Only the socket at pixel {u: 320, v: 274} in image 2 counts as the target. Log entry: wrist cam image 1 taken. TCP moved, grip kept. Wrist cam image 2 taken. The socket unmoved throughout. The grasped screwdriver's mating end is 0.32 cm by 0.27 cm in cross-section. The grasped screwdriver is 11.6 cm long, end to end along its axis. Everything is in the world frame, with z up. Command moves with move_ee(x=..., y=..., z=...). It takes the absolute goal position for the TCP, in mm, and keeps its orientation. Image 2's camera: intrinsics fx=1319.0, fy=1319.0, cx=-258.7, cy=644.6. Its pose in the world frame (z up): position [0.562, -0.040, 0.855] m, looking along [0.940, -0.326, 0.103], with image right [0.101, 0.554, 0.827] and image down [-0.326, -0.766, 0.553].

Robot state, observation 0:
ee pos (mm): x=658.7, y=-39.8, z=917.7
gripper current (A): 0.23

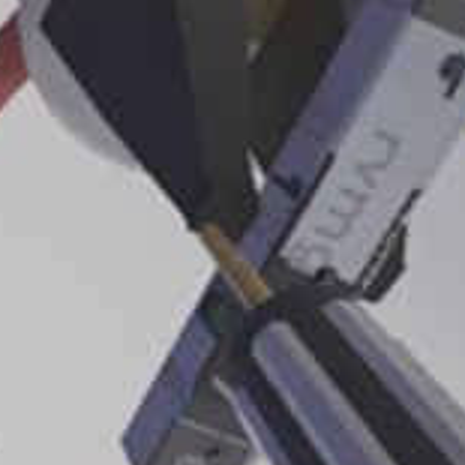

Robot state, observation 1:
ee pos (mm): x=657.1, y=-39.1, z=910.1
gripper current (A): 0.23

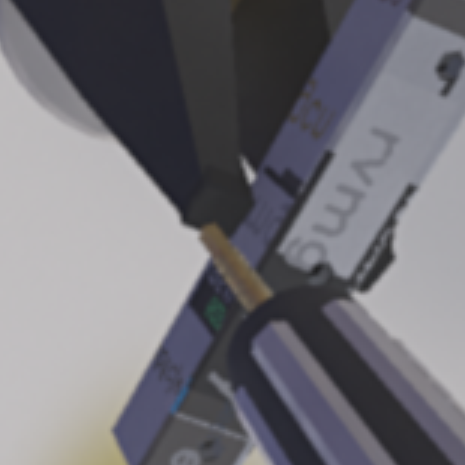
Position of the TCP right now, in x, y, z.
x=657.1, y=-39.1, z=910.1
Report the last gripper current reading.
0.23 A
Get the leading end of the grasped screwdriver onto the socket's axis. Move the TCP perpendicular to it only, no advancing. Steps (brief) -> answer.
Now at x=657.1, y=-39.1, z=910.1
Move by x=3.3, y=4.5, z=17.7
x: 657.1 + 3.3 = 660.4
y: -39.1 + 4.5 = -34.6
z: 910.1 + 17.7 = 927.8
So: move_ee(x=660.4, y=-34.6, z=927.8)
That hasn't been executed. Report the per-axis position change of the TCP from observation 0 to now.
x=-1.6, y=0.7, z=-7.6
